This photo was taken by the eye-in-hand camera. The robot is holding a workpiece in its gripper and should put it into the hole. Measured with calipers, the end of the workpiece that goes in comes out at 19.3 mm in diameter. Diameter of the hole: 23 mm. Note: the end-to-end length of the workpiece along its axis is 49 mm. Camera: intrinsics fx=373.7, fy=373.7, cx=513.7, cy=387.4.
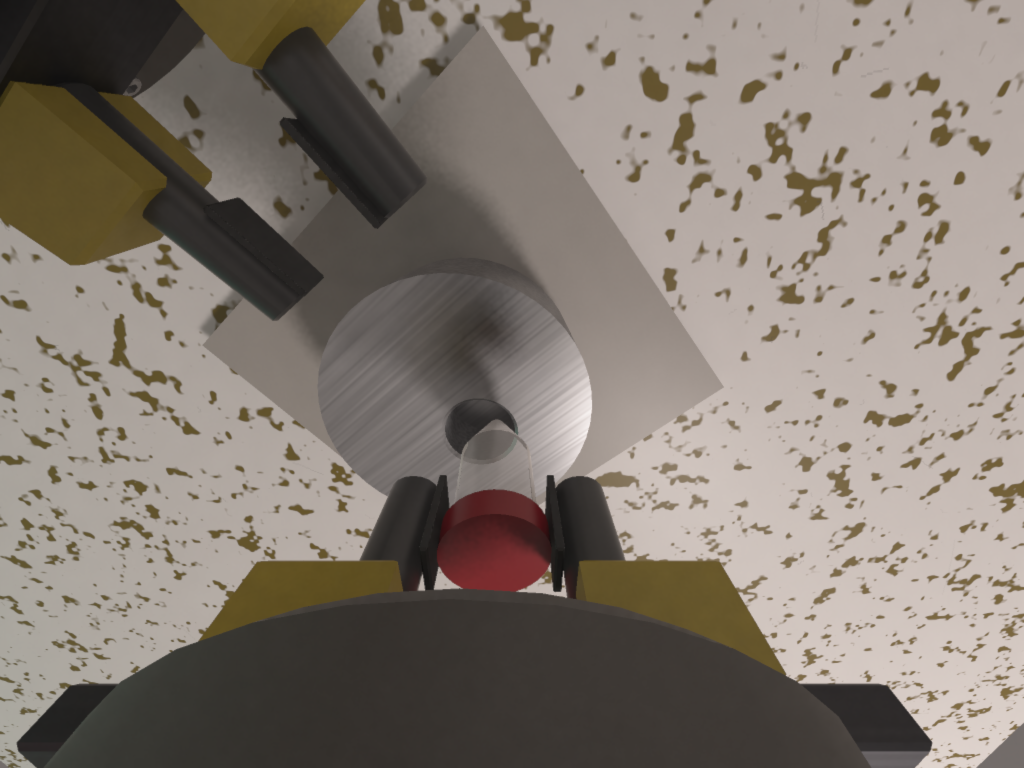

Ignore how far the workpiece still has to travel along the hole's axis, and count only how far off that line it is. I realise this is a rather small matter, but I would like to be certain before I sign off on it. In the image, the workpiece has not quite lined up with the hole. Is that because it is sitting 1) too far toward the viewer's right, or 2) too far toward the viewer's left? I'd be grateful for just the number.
1

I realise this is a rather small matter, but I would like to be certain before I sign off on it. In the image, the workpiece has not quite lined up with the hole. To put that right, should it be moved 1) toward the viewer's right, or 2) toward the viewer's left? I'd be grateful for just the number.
2

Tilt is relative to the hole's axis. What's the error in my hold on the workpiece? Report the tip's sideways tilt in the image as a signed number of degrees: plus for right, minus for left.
-2°

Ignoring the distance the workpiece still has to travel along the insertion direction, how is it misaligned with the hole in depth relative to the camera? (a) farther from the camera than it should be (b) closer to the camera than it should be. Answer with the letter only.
b
